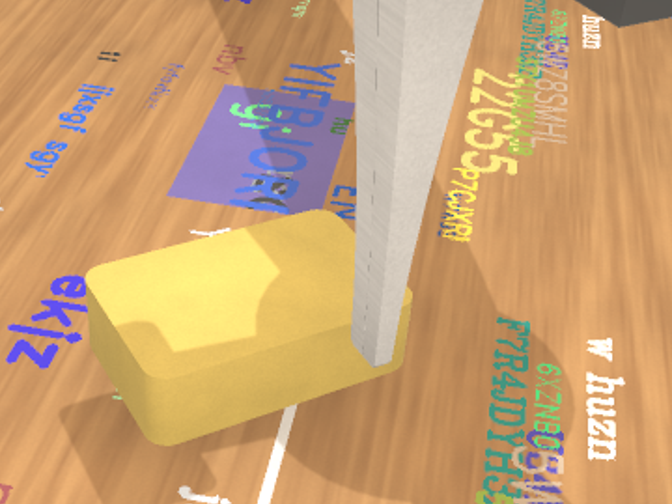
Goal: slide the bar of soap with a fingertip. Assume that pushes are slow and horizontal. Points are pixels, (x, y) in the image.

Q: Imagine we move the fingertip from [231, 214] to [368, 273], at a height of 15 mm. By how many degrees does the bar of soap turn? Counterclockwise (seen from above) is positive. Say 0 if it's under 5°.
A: -32
